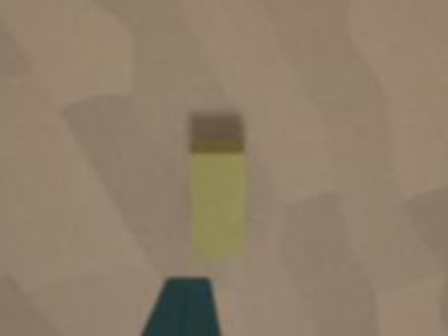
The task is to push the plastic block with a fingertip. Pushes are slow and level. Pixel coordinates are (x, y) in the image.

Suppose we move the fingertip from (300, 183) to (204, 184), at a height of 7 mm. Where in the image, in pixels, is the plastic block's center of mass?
(218, 198)

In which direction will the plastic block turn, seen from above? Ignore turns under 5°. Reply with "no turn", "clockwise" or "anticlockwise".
anticlockwise
